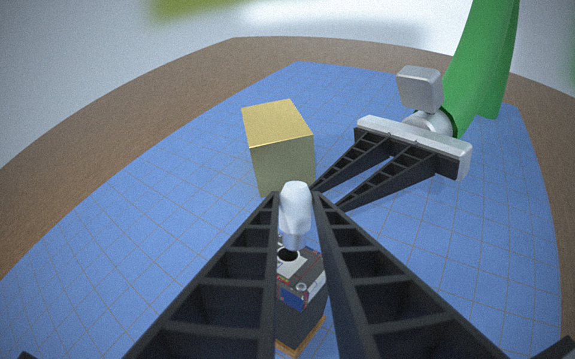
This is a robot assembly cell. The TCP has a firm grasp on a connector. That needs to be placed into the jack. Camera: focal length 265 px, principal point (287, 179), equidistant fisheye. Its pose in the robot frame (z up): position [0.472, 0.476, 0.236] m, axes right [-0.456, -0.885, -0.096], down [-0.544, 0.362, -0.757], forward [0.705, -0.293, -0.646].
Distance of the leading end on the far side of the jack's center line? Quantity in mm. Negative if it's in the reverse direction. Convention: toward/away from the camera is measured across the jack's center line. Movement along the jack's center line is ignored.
-11.6
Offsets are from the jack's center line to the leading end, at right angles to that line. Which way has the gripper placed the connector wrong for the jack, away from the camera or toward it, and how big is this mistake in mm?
Toward the camera, 11.6 mm.
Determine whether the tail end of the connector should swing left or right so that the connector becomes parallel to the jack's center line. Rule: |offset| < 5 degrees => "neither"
neither
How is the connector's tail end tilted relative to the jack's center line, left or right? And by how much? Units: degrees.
Left, 3 degrees
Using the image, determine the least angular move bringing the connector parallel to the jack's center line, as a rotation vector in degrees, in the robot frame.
[-3, -9, -2]
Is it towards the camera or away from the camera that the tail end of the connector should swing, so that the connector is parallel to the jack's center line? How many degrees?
Towards, 10 degrees
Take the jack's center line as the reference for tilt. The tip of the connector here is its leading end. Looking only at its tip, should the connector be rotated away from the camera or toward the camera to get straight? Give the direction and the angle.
Away from the camera, 10°
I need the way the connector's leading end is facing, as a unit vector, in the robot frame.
[-0.27, 0.26, -0.93]
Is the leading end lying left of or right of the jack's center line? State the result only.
Right
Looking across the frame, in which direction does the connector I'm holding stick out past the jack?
To the right.
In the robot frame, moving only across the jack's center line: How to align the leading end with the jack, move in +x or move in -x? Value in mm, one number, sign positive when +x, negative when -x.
11.7
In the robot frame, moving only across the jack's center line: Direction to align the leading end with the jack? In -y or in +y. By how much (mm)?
-y, 2.7 mm
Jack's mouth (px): (287, 254)
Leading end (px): (294, 246)
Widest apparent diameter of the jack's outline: 21 px
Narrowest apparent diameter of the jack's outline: 15 px
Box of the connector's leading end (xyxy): [286, 242, 302, 251]
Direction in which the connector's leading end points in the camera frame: [-0.01, 0.94, 0.33]
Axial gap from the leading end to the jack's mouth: 18.8 mm
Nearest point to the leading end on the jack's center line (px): (289, 233)
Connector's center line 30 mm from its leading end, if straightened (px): (297, 205)
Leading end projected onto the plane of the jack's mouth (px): (292, 267)
